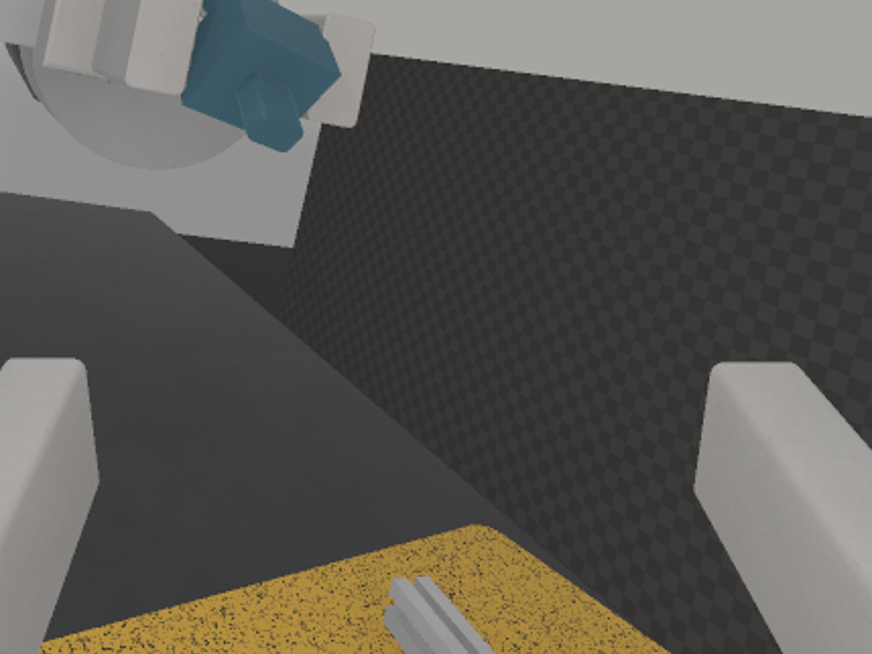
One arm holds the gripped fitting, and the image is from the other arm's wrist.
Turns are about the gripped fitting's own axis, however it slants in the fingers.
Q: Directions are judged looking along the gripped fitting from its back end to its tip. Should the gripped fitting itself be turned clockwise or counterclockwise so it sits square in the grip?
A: clockwise

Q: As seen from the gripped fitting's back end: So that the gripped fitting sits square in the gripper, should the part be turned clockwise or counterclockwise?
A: clockwise

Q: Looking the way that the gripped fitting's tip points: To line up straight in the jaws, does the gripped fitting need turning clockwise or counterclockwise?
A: clockwise

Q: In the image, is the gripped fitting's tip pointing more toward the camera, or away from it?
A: toward

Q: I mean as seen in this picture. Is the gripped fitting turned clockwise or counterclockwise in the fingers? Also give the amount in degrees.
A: clockwise, 16°
